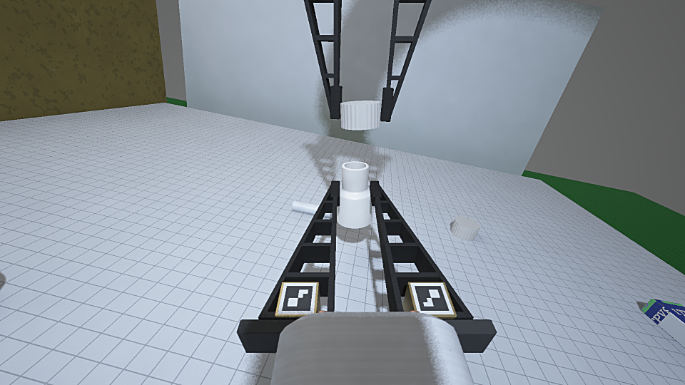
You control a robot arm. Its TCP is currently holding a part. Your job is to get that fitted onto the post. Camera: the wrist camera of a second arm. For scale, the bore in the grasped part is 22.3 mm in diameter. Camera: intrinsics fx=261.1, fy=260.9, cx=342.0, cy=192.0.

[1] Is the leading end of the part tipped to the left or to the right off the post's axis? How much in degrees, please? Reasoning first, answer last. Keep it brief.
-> Leading end at (360, 126)
10 mm back along its center line: (360, 111)
If it were straight, that would be at (361, 111)
The difference has a component of 0.7 px to the left
At about 1.49 px/mm, that's 0.7 / 1.49 = 0.5 mm
Its back end leans asin(0.5 / 10) = 3° that way, so its leading end points to the right
Answer: right, 3 degrees
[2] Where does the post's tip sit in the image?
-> (355, 165)
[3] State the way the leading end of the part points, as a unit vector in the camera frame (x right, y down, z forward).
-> [0.05, 0.91, 0.41]
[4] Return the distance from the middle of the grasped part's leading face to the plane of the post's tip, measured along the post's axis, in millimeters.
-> 30.5 mm
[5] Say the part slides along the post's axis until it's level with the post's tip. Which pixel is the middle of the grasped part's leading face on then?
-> (359, 168)
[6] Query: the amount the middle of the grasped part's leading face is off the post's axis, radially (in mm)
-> 7.0 mm
